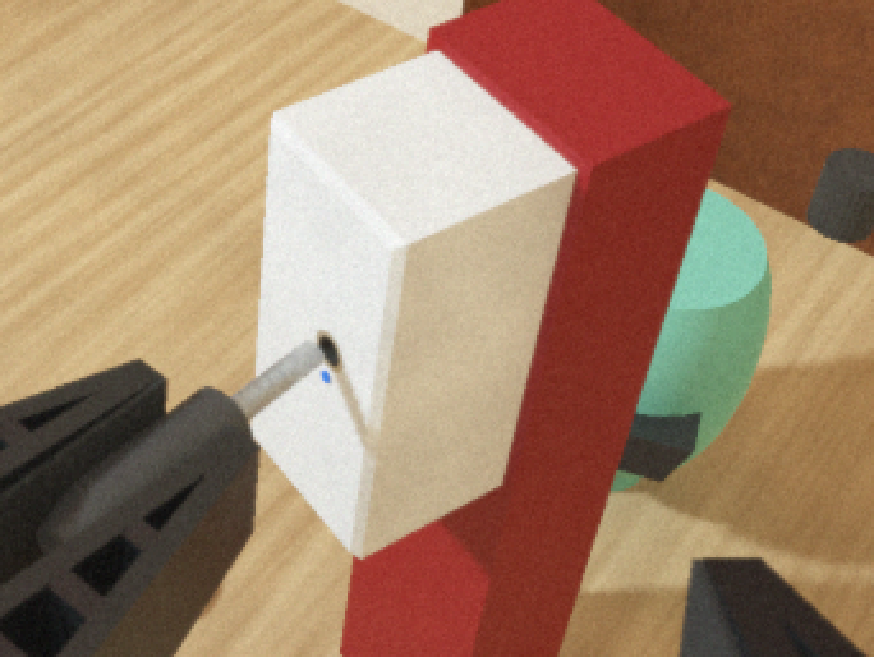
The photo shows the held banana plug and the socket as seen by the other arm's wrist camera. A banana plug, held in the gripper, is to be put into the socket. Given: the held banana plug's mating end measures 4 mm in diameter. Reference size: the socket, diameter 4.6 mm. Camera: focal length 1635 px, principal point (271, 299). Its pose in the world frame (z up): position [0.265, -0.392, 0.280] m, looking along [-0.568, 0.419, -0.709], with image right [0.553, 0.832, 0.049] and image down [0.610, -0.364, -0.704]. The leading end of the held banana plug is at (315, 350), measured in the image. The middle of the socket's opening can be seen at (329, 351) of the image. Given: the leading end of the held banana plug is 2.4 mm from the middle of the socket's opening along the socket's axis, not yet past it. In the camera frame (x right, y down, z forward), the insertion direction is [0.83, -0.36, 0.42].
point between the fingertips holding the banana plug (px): (196, 445)
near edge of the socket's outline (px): (336, 348)
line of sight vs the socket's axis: 64.1 deg
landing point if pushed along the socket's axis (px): (330, 343)
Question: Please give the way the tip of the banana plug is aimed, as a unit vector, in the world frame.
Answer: [-0.25, 0.97, -0.02]
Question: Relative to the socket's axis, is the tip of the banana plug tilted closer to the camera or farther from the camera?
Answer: farther
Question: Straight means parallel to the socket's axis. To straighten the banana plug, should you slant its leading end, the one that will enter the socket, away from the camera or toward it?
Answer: toward
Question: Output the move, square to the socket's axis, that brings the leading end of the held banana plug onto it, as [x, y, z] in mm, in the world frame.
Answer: [0.1, 0.0, -1.3]
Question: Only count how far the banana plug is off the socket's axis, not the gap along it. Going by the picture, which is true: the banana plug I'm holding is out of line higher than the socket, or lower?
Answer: higher
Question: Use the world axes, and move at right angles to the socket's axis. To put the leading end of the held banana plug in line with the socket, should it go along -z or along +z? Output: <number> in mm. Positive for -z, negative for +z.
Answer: 1
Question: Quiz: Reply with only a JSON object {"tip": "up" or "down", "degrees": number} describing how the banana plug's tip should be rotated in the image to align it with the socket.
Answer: {"tip": "down", "degrees": 10.8}
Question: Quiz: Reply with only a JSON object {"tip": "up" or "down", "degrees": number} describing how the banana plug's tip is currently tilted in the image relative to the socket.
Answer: {"tip": "up", "degrees": 10.8}
